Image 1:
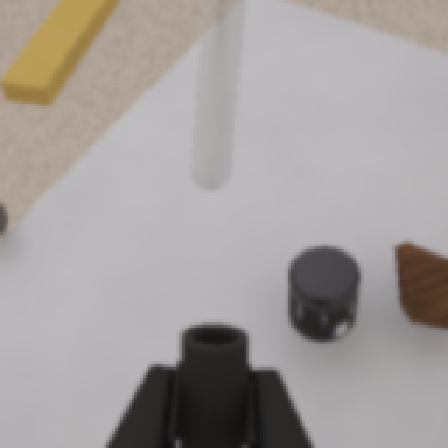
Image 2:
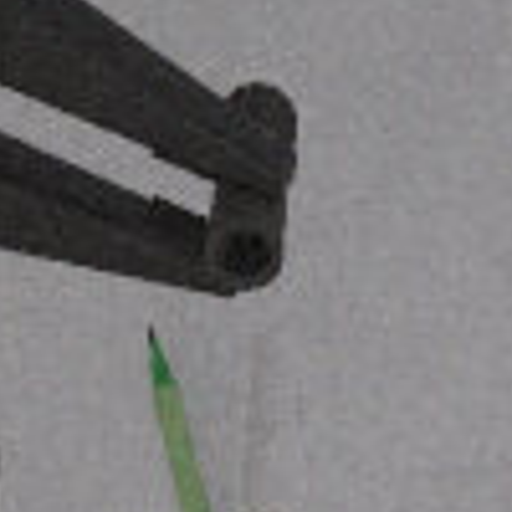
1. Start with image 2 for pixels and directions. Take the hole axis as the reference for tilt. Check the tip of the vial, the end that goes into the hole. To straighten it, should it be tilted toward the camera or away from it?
Away from it
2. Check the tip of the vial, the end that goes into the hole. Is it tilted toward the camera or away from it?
Toward the camera
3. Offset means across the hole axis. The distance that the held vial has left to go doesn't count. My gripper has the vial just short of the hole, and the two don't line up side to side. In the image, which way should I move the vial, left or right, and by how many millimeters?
Left, 6 mm
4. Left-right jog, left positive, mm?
6 mm
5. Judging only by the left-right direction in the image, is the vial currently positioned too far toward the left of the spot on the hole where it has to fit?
No
